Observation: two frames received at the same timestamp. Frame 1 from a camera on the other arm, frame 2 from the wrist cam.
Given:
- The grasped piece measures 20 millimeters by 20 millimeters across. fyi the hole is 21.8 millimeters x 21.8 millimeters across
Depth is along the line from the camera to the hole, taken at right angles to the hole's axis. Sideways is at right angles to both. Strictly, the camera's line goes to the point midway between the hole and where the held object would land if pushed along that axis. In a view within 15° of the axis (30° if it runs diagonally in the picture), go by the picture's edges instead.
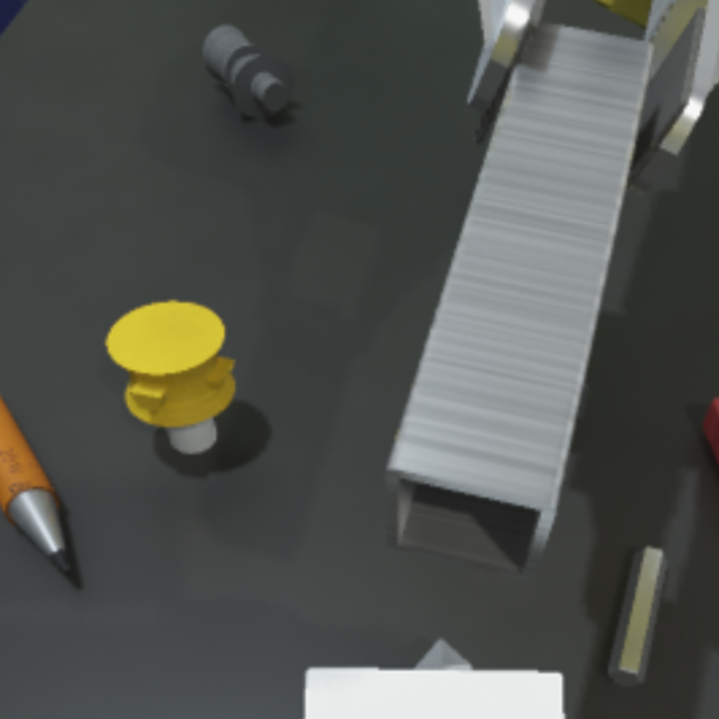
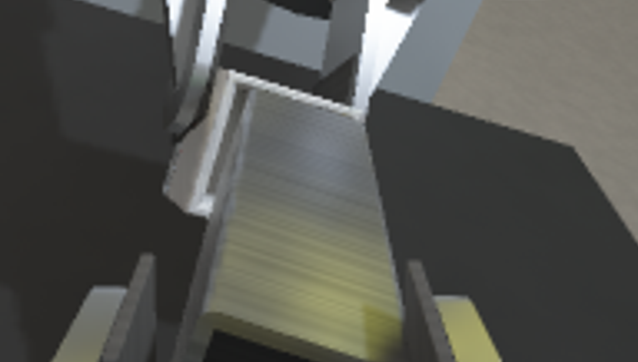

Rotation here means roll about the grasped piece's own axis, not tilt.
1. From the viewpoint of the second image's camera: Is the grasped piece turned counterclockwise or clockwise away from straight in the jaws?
clockwise

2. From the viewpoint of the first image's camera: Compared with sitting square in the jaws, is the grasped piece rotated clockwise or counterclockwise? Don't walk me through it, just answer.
counterclockwise

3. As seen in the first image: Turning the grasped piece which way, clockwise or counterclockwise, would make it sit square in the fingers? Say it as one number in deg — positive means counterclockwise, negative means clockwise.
-18

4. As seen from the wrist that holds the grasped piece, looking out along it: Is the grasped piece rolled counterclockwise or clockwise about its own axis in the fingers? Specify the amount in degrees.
clockwise, 18°
